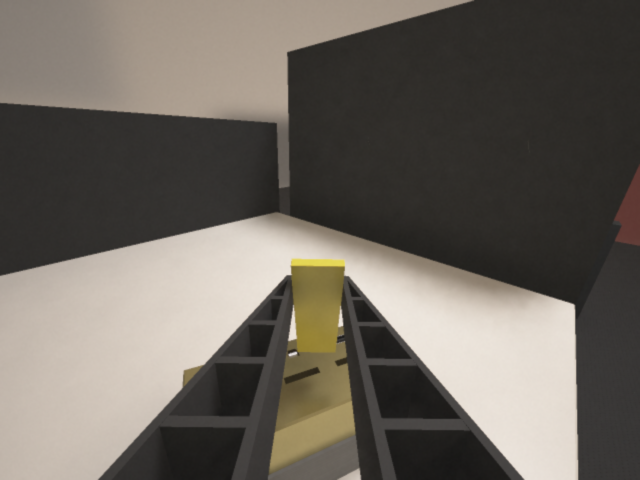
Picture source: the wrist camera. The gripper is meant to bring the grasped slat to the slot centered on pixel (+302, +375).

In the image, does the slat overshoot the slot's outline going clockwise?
Yes.
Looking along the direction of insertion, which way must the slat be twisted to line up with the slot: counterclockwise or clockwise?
counterclockwise
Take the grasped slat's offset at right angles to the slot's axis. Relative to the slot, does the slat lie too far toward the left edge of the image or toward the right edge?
It lies too far toward the right edge.
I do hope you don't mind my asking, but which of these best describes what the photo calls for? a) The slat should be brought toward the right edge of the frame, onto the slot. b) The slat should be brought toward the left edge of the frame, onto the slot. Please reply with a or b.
b
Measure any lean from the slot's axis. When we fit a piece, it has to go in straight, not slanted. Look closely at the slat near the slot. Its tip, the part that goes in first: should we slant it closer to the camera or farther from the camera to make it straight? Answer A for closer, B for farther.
A
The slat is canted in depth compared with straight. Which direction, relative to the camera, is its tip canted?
Away from the camera
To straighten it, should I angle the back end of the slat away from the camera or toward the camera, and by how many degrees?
Away from the camera, 19 degrees
